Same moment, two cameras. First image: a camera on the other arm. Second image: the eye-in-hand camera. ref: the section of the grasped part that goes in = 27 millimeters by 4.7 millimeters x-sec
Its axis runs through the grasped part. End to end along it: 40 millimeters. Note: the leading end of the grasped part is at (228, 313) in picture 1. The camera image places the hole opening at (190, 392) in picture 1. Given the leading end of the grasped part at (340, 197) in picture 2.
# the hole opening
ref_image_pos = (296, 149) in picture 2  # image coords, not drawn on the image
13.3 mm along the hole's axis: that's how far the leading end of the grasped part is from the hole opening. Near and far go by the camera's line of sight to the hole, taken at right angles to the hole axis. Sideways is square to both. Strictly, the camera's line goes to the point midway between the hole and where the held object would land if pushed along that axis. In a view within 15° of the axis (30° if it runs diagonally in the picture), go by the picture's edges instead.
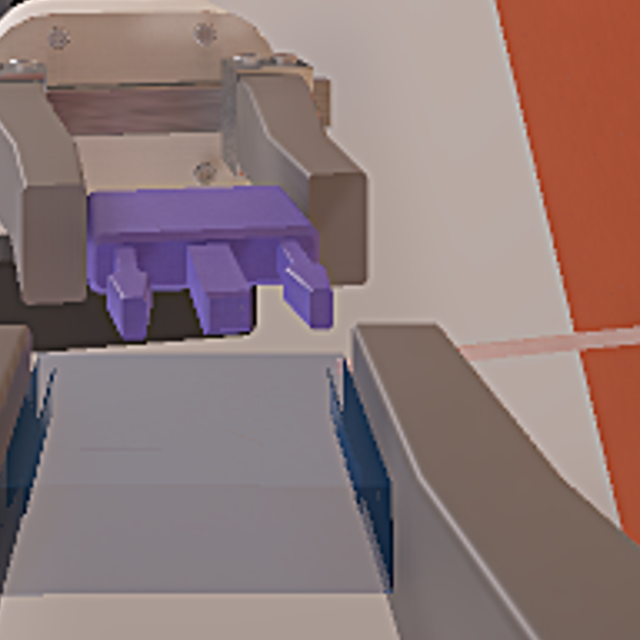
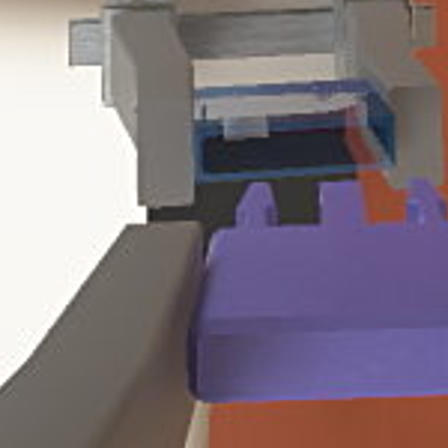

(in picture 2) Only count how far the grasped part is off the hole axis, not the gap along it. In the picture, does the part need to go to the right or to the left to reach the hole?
It needs to go to the left.
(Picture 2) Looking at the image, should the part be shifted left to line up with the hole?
Yes
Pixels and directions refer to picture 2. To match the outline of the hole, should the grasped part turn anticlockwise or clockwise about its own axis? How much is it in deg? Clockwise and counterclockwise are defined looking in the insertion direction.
0.0°
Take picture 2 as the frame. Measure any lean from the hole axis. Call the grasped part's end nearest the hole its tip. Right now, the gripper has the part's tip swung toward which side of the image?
Right
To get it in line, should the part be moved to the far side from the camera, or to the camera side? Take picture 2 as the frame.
To the camera side, 4 mm.
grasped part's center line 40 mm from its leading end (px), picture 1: (185, 212)
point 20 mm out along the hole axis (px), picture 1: (189, 314)
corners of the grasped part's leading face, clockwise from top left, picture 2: (249, 182), (429, 177), (429, 212), (250, 217)
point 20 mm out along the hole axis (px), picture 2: (313, 198)
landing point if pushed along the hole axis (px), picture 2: (326, 165)
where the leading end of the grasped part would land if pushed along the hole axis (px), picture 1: (235, 366)
